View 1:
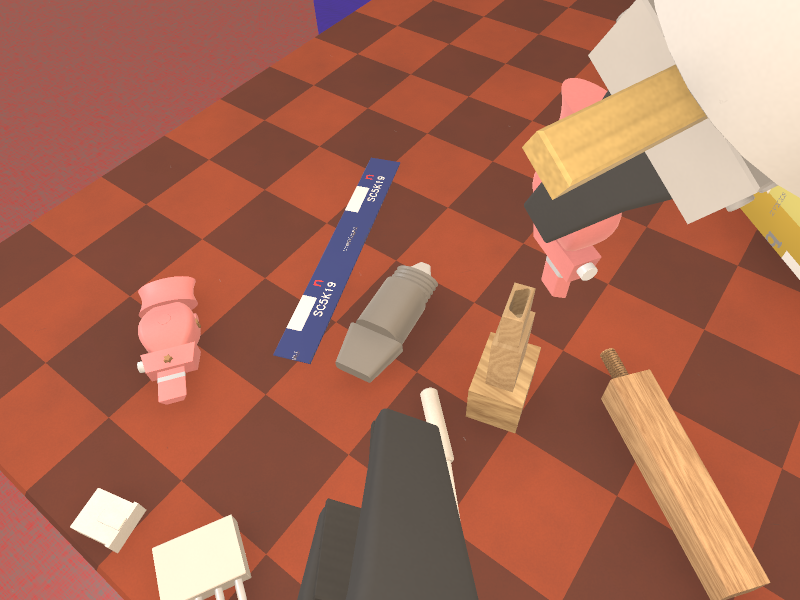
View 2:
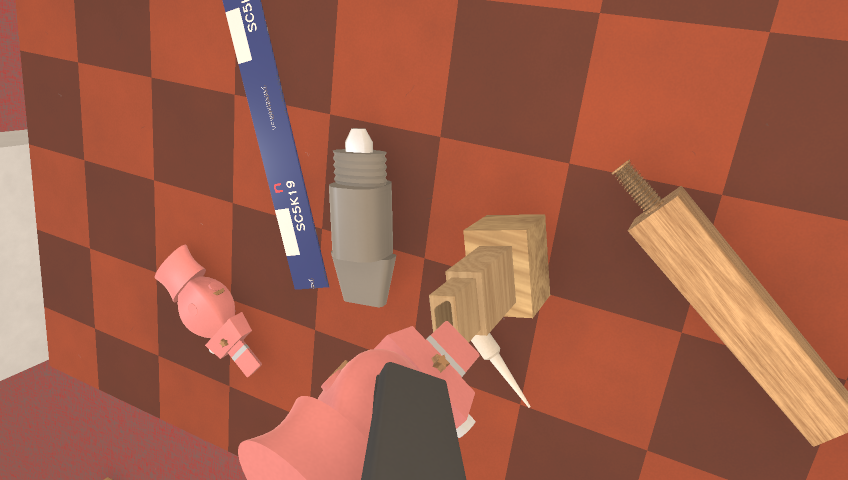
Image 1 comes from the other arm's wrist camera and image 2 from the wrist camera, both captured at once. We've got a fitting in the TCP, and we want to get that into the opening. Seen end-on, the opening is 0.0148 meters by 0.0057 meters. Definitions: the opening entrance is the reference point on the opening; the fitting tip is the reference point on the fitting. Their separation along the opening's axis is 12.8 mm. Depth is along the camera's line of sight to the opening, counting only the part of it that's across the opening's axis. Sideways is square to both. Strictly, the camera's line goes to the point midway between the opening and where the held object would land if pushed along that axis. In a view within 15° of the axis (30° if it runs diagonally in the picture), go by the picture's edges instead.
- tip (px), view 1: [551, 286]
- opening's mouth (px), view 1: [519, 301]
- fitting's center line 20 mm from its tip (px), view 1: [561, 249]
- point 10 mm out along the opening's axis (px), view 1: [522, 285]
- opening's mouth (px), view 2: [444, 324]
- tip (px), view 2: [459, 341]
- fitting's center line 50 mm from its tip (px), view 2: [367, 437]
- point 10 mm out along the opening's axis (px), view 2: [430, 336]
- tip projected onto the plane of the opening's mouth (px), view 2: [475, 324]
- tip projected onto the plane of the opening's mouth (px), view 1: [545, 307]

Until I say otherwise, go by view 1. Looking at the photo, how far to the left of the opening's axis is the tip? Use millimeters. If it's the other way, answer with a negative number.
-10.3

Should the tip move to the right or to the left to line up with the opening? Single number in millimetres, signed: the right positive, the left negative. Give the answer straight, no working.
-10.3

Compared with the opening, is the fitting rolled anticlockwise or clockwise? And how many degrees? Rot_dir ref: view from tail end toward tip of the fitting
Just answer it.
anticlockwise, 43.0°

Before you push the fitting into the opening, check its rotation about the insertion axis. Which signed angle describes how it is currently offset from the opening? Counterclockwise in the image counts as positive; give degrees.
+43.0°

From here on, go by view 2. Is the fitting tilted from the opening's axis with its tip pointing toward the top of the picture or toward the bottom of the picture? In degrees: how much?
up, 0.1°

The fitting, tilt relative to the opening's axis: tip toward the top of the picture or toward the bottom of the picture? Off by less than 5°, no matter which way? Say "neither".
neither

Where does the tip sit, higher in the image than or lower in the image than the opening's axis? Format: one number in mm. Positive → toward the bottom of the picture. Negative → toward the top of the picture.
6.6

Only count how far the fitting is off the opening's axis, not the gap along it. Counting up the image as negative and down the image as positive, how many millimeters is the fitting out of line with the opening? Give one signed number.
+6.6 mm
